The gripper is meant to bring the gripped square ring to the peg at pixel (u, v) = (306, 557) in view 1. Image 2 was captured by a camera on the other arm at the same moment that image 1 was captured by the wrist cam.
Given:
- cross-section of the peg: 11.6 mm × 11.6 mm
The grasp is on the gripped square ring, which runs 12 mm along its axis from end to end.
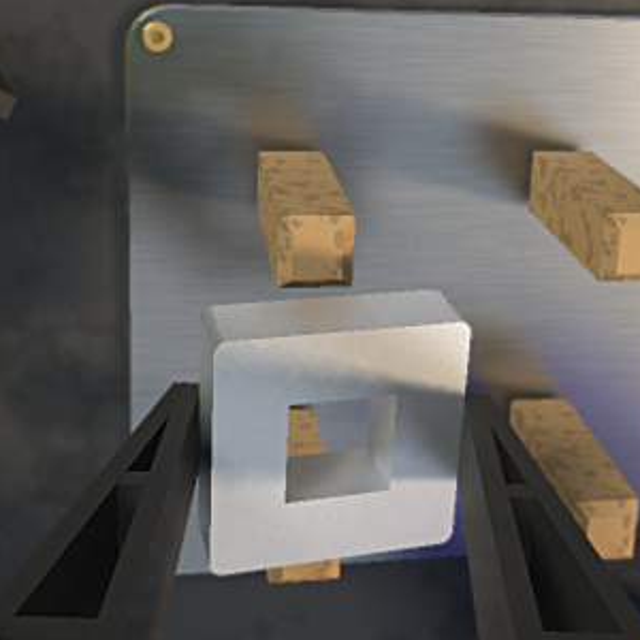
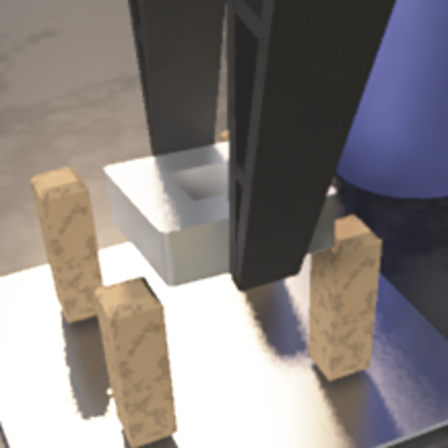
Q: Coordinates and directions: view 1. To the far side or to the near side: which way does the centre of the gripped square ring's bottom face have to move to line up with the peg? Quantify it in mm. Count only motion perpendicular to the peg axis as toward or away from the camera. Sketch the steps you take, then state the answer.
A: View 1: leading end at x=319, y=407, peg at x=306, y=557
View 2: leading end at x=219, y=232, peg at x=346, y=227
Let g be the gap along the axis, d the offset away from view 1's camera, and s the offset to the right in view 1
s ≈ 7.3 mm
In view 1 it looks -20.2 mm out along the axis: 0.58 g + 0.82 d - 0.03 s = -20.2
In view 2 it looks -2.1 mm out along the axis: 0.84 g + 0.38 d + 0.38 s = -2.1
Solving: g = 7.7 mm, d = -29.8 mm
Answer: Far side, 29.8 mm
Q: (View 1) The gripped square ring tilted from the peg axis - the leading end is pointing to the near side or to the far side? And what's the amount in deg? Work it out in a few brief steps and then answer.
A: Leading end at x=319, y=407
10 mm back along its center line: x=337, y=442
If it were straight, that would be at x=329, y=441
The difference has a component of 4.1 px to the far side
At about 6.25 px/mm, that's 4.1 / 6.25 = 0.7 mm
Its tail end leans asin(0.7 / 10) = 4° that way, so its leading end points to the near side
Answer: Near side, 4°
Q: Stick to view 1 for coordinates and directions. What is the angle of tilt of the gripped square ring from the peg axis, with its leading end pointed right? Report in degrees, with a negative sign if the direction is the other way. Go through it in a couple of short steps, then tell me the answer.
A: Leading end at x=319, y=407
10 mm back along its center line: x=337, y=442
If it were straight, that would be at x=329, y=441
The difference has a component of 7.8 px right
At about 7.1 px/mm, that's 7.8 / 7.1 = 1.1 mm
Its tail end leans asin(1.1 / 10) = 6° that way, so its leading end points left
Answer: -6
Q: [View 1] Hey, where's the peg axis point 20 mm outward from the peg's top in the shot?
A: x=322, y=637
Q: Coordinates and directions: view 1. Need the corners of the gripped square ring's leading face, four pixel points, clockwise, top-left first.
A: x=200, y=305, x=442, y=288, x=425, y=497, x=196, y=527
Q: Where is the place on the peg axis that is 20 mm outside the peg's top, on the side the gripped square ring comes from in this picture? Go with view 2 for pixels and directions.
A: x=351, y=145
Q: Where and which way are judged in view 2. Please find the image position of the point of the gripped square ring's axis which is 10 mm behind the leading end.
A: x=216, y=187
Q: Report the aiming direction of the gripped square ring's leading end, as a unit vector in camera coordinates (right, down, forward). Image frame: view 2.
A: [0.04, 0.81, 0.59]
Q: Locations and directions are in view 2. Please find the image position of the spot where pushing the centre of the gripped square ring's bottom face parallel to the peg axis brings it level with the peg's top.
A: x=220, y=263
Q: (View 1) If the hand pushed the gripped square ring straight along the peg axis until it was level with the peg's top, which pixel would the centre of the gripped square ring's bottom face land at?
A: x=313, y=384
